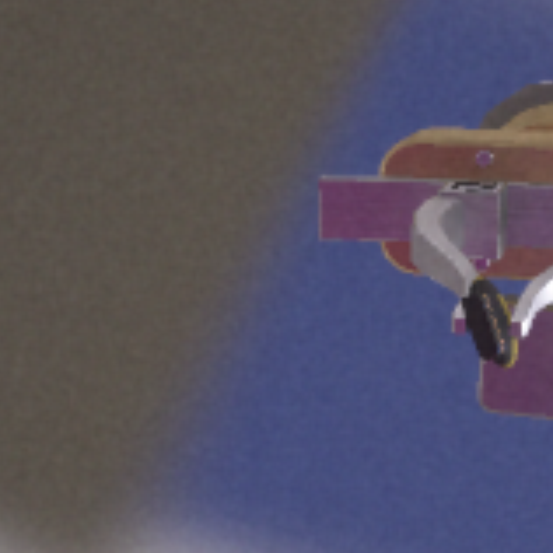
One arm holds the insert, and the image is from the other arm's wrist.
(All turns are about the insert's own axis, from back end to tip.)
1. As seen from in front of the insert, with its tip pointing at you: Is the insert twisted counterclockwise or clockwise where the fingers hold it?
counterclockwise
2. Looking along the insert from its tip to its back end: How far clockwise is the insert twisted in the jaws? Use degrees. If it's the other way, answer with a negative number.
-22
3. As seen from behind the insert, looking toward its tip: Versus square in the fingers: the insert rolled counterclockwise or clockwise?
clockwise
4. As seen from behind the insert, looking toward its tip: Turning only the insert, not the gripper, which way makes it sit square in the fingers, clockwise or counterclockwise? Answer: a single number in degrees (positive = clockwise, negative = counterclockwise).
-22
